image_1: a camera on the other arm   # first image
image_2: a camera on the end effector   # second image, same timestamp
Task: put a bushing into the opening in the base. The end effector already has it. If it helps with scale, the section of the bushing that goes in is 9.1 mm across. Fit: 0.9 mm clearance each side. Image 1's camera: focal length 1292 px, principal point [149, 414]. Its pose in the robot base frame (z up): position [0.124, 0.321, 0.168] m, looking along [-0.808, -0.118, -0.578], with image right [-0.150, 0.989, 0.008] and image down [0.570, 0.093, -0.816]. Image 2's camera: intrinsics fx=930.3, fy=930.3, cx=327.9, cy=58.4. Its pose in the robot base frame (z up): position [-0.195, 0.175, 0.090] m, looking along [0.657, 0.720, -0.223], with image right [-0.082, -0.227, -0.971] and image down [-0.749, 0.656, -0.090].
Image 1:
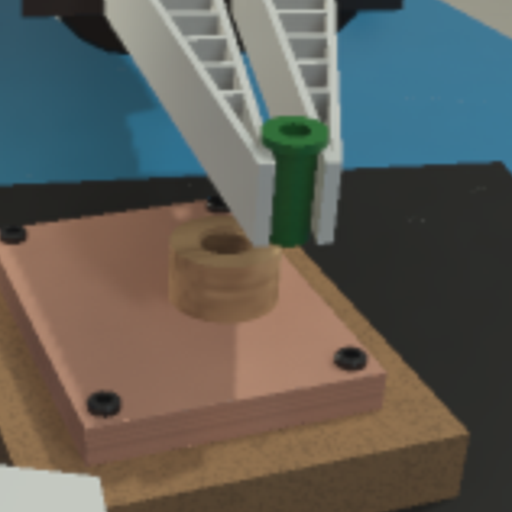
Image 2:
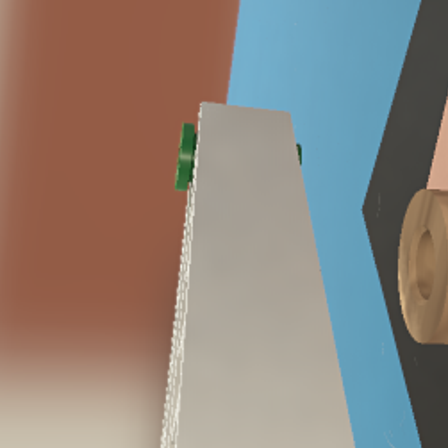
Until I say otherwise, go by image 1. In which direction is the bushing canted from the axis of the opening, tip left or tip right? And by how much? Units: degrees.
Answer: Left, 1°

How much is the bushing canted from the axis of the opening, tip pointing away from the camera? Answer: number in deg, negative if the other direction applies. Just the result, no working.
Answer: 3

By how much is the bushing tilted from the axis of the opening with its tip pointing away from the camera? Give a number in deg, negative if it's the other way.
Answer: 3

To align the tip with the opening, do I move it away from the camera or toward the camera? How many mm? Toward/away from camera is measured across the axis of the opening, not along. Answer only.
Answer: Away, 27.4 mm

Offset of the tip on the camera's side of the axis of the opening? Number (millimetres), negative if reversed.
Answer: 27.4
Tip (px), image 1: [285, 235]
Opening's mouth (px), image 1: [225, 240]
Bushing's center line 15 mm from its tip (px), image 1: [292, 164]
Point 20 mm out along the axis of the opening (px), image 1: [230, 153]
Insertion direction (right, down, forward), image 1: [-0.01, 0.82, 0.58]
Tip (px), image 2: [296, 168]
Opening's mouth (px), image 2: [421, 264]
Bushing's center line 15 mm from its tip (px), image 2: [216, 160]
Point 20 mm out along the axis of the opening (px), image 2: [299, 259]
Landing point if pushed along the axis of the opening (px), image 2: [379, 173]
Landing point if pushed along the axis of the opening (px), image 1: [280, 307]
